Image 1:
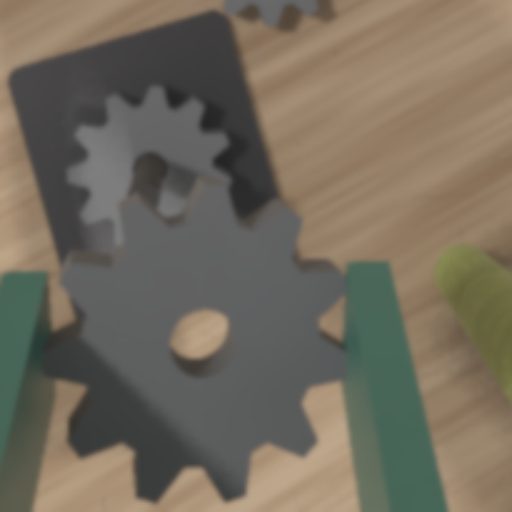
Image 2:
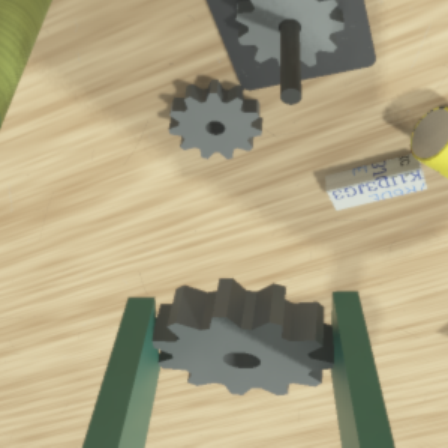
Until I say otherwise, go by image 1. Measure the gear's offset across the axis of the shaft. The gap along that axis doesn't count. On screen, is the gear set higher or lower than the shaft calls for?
lower

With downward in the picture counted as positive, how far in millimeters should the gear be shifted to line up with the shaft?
-1.1 mm

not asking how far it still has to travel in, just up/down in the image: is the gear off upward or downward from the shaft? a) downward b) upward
a

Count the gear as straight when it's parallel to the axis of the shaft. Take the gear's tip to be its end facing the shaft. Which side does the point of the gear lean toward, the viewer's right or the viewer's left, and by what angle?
The viewer's left, 5°

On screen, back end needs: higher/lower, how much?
Lower, 3°

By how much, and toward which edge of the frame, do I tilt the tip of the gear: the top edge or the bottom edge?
3° toward the top edge

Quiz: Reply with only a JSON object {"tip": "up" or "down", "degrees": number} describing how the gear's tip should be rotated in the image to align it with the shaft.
{"tip": "up", "degrees": 3}

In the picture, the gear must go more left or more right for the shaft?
More left

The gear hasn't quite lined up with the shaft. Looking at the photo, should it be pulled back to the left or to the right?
It should be pulled back to the left.

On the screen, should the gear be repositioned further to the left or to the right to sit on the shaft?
It should be repositioned further to the left.
